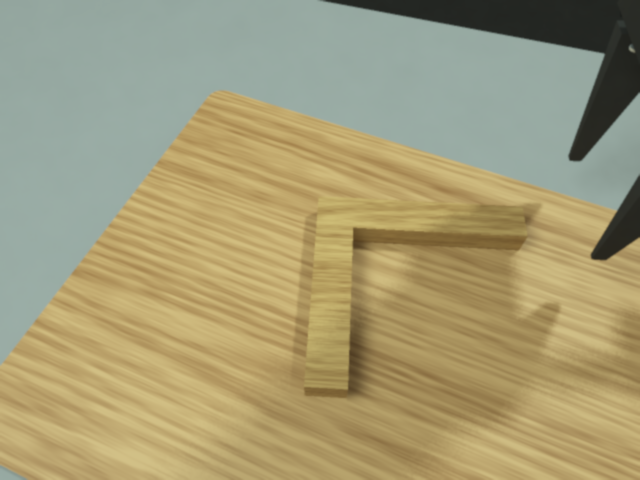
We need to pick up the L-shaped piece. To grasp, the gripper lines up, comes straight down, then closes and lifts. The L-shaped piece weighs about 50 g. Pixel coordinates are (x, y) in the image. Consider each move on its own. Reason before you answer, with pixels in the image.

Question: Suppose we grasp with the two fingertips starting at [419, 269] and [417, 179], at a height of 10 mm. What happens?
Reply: Way in: clear.
The fingers overlap it by 6 mm from their tips.
Width at the pads: 22 mm
Once gripped, the pads press on it head-on.
Weight: about 50 g
Center of mass: [382, 257], 36 mm horizontally from the middle of where it's gripped
The pads can hold that.
Answer: It's held firmly, and lifts cleanly.

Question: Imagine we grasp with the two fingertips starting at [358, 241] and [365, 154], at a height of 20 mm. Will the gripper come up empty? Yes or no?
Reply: Way in: clear.
Between the pads: nothing. They close 4 mm short of it.
Answer: Yes

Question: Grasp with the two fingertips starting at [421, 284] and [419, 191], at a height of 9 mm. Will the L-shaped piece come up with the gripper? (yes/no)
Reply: Way in: clear.
The fingers overlap it by 7 mm from their tips.
Width at the pads: 22 mm
Once gripped, the pads press on it head-on.
Weight: about 50 g
Center of mass: [382, 257], 36 mm horizontally from the middle of where it's gripped
The pads can hold that.
Answer: yes

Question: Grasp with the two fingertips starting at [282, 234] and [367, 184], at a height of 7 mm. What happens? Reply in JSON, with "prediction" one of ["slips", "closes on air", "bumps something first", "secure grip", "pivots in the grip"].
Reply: Way in: clear.
The fingers overlap it by 9 mm from their tips.
They meet a corner or a slope.
That's too steep for friction to hold.
Answer: {"prediction": "slips"}

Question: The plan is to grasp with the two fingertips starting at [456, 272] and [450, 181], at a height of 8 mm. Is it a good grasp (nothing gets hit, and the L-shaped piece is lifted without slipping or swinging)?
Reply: Way in: clear.
The fingers overlap it by 8 mm from their tips.
Width at the pads: 22 mm
Once gripped, the pads press on it head-on.
Weight: about 50 g
Center of mass: [382, 257], 53 mm horizontally from the middle of where it's gripped
The pads can hold that.
Answer: Yes

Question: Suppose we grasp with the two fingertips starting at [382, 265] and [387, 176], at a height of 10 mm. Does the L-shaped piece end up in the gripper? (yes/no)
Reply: Way in: clear.
The fingers overlap it by 6 mm from their tips.
Width at the pads: 22 mm
Once gripped, the pads press on it head-on.
Weight: about 50 g
Center of mass: [382, 257], 26 mm horizontally from the middle of where it's gripped
The pads can hold that.
Answer: yes
